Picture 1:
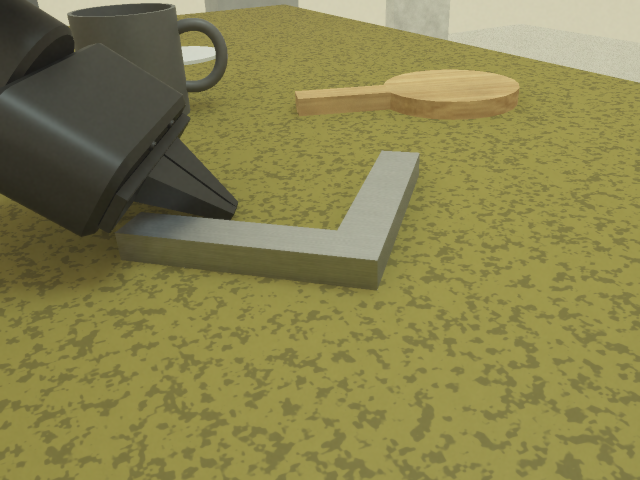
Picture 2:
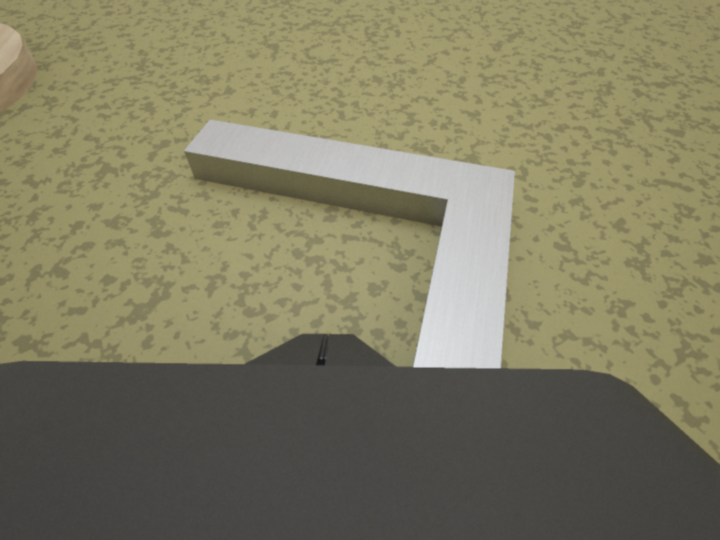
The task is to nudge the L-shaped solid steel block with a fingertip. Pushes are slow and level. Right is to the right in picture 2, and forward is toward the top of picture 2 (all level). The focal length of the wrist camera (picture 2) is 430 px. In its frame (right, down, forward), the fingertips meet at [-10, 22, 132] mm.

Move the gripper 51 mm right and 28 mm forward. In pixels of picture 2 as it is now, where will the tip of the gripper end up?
[477, 269]

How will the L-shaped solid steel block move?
It slides, and turns counterclockwise by about 30° (seen from above).
